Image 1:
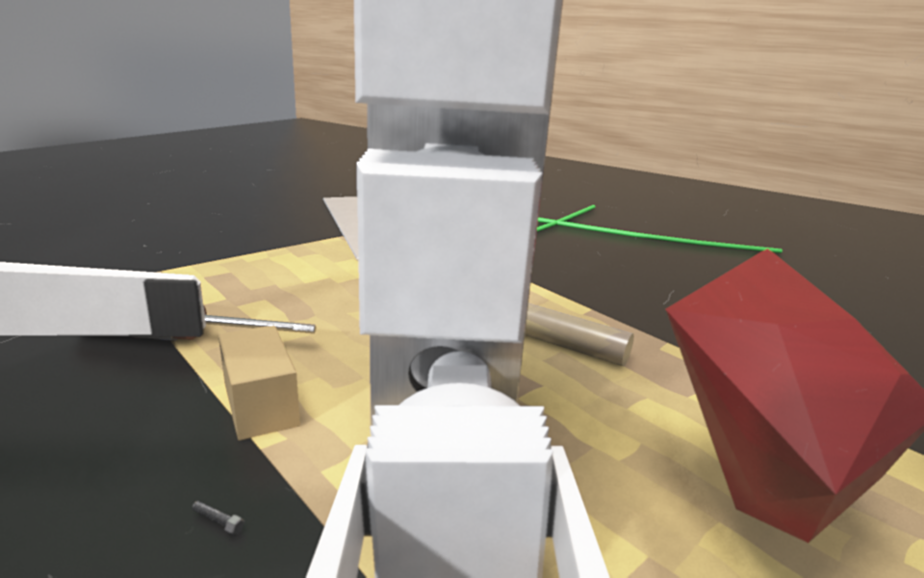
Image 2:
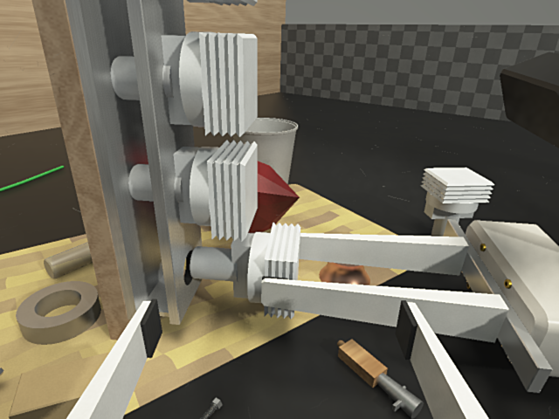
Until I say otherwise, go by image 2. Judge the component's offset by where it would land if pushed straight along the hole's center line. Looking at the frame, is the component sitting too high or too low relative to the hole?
Too high

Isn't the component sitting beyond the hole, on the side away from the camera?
Yes
